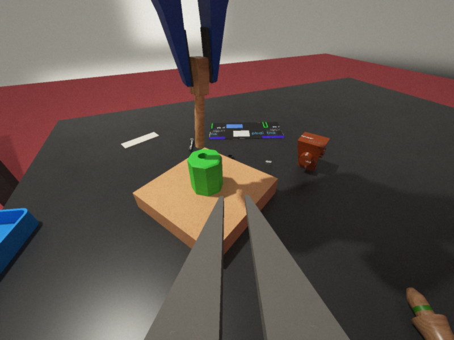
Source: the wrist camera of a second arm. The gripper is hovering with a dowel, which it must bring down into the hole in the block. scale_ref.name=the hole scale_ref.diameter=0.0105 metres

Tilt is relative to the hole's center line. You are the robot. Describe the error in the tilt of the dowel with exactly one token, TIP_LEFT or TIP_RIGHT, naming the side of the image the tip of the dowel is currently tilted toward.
TIP_LEFT
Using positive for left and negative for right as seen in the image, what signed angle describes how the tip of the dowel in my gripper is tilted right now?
6°
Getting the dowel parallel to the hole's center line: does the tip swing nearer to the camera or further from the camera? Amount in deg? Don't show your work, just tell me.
Further, 1 degree
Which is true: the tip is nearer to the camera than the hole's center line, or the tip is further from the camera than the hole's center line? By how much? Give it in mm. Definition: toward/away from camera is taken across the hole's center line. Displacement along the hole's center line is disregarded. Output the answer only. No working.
Nearer, 2 mm
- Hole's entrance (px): (202, 155)
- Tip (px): (199, 147)
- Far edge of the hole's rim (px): (202, 153)
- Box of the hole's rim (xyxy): [197, 153, 207, 158]
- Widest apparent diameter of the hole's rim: 10 px
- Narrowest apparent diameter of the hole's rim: 6 px
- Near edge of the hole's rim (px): (203, 158)
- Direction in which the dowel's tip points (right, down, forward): [-0.07, 0.81, 0.58]
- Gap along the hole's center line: 12 mm
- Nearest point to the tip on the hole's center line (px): (201, 145)
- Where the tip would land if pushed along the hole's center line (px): (200, 157)
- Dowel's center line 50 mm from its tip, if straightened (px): (193, 96)
